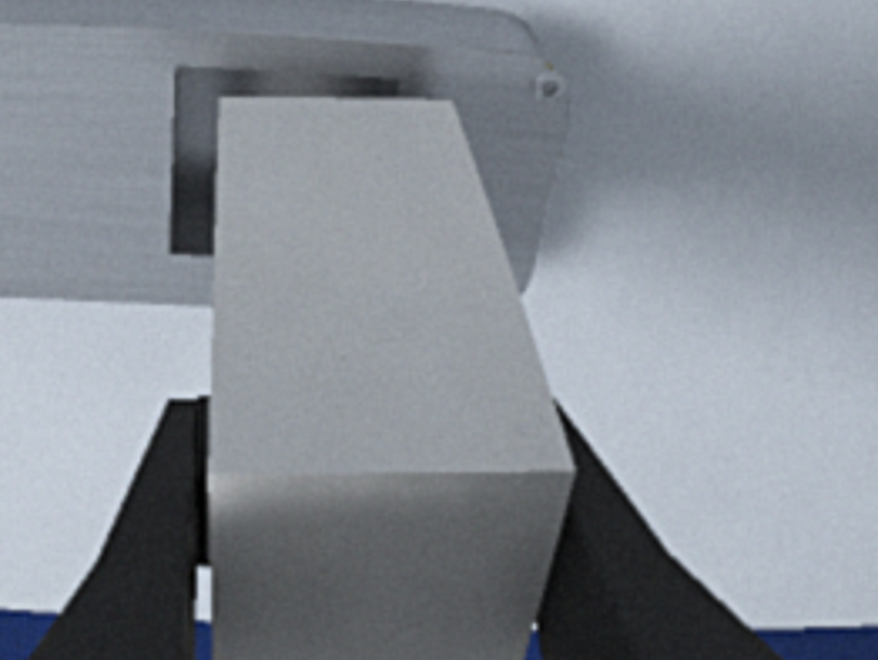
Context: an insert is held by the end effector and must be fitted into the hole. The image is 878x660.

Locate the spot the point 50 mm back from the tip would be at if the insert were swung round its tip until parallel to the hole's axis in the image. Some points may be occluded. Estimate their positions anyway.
(355, 383)

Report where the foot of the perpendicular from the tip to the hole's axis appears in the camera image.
(281, 199)

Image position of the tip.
(331, 198)

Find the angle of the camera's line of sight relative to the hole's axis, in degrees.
29°

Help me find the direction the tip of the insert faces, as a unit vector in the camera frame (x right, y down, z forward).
[0.00, -0.62, 0.78]

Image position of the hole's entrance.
(279, 169)

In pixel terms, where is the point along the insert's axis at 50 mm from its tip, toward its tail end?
(355, 383)

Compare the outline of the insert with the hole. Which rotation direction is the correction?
Clockwise

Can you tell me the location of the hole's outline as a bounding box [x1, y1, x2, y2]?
[168, 65, 400, 265]

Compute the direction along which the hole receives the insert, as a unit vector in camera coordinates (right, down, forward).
[0.00, -0.62, 0.78]

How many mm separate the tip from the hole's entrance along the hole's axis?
11 mm

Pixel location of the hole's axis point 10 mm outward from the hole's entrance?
(281, 197)

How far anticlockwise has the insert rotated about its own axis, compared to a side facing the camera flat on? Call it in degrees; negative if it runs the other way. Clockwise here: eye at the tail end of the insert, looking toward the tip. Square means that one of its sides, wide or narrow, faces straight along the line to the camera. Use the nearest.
-9

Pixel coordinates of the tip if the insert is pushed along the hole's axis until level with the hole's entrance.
(327, 169)
